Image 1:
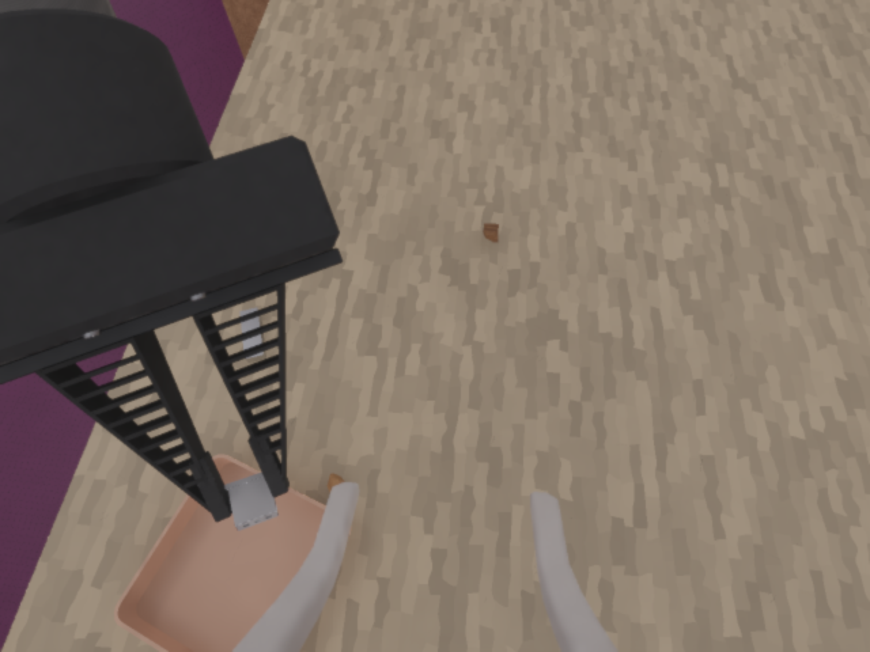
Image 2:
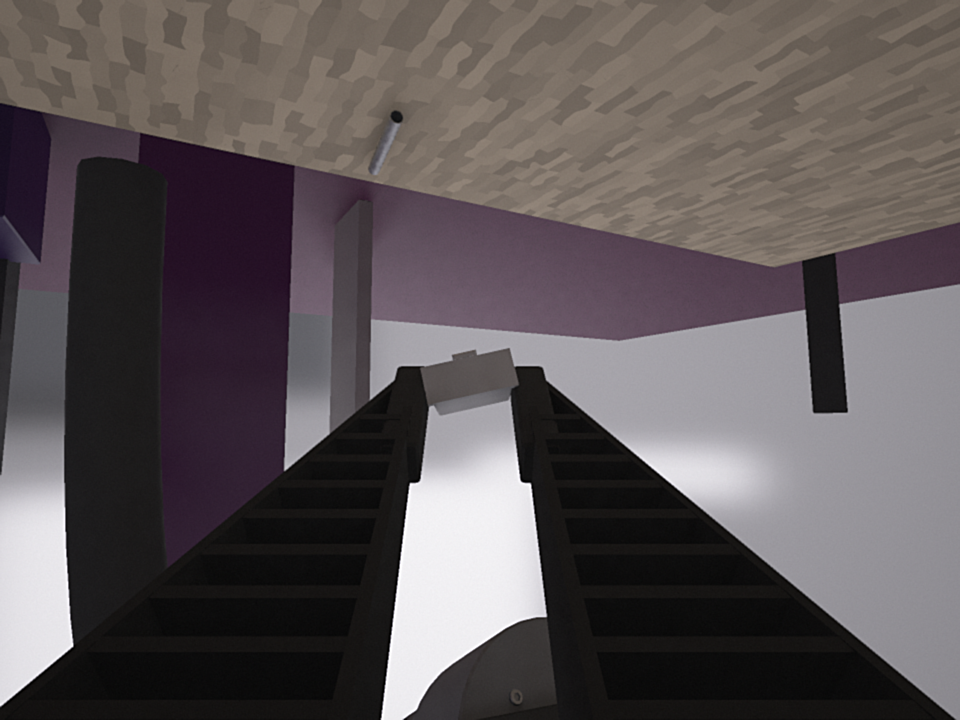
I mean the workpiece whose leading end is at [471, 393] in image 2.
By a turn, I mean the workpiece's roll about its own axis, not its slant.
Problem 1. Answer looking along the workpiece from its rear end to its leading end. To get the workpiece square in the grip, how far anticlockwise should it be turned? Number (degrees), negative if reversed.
-13

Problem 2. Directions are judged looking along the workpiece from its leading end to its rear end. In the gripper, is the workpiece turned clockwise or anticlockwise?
clockwise

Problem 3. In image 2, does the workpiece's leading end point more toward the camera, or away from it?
away

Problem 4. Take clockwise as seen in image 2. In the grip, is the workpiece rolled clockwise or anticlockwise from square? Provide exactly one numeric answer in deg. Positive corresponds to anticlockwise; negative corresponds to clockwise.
13

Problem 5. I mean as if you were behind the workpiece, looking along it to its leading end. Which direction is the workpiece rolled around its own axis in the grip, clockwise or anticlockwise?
anticlockwise
